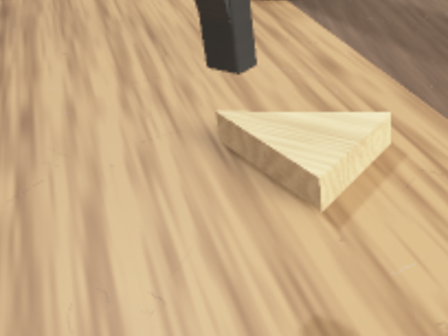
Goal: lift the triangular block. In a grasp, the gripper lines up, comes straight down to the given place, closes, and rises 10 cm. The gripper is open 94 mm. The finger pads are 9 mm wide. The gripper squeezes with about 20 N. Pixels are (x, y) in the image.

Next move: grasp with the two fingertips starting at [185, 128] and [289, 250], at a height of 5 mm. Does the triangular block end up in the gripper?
No.
